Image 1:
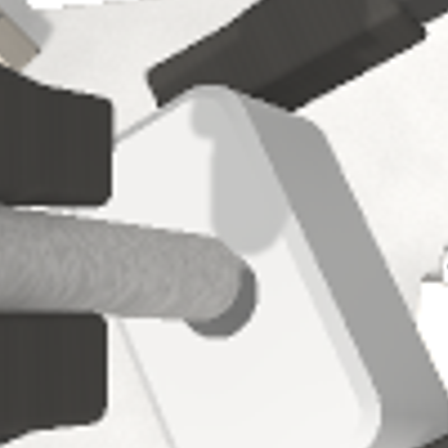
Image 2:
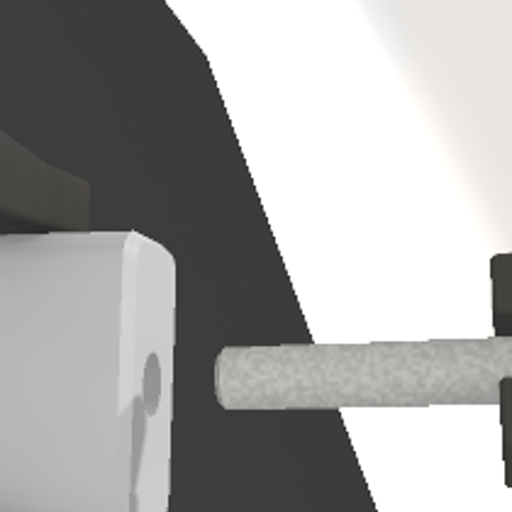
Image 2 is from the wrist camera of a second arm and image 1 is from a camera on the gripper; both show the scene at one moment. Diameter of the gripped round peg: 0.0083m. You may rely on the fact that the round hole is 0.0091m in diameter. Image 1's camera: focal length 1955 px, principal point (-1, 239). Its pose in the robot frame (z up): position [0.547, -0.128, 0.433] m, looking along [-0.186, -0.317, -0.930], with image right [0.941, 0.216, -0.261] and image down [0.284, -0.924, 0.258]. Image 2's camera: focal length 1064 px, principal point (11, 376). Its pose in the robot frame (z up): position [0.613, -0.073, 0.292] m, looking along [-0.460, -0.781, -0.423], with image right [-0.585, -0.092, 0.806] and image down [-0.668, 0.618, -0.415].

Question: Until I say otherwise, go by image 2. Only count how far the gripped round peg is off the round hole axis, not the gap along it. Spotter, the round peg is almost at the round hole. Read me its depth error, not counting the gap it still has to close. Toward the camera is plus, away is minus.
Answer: +3.4 mm
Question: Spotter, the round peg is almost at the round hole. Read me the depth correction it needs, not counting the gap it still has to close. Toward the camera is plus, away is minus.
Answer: -3.4 mm
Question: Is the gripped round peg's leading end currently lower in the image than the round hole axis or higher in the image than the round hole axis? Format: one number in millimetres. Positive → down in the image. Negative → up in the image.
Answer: -1.0
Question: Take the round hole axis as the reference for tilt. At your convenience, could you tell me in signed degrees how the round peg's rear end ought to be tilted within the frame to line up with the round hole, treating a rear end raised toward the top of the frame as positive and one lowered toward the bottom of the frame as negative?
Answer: -3°
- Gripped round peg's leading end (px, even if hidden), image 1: (203, 278)
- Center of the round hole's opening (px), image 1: (217, 294)
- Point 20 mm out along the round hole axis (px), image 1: (123, 277)
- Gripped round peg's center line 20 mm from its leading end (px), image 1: (110, 268)
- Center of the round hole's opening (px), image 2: (152, 384)
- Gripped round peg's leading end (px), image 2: (220, 379)
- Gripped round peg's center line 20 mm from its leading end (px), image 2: (377, 374)
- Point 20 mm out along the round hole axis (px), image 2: (297, 388)
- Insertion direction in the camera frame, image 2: [-0.92, -0.03, 0.40]
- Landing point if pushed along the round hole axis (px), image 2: (145, 376)
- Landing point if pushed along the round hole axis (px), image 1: (248, 286)
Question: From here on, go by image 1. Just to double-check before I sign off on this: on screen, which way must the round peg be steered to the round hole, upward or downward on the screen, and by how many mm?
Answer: Downward, 1.3 mm
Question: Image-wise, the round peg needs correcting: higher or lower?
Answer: Lower
